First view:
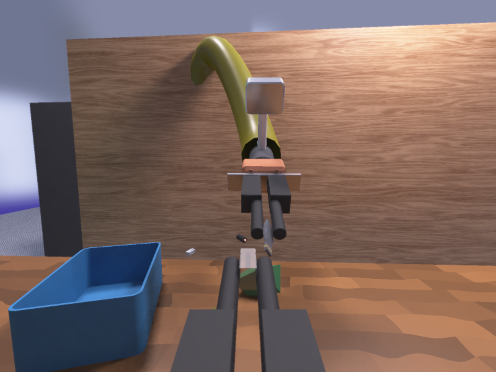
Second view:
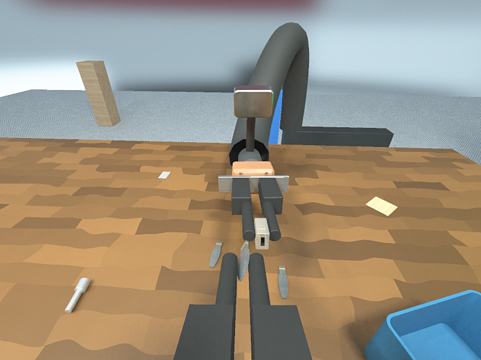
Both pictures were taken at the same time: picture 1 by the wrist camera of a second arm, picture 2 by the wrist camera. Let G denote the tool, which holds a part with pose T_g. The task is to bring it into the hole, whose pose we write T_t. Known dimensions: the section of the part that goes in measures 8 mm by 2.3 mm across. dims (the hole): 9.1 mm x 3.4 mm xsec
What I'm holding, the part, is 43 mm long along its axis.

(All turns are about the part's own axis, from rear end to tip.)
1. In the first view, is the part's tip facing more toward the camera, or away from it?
Toward

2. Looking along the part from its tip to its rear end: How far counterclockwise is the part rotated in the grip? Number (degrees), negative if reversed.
31

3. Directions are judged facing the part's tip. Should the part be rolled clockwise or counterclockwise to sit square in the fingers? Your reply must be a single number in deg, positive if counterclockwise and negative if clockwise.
-31

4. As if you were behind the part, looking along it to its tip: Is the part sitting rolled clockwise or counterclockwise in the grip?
Clockwise

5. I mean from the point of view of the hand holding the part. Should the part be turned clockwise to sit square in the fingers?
No
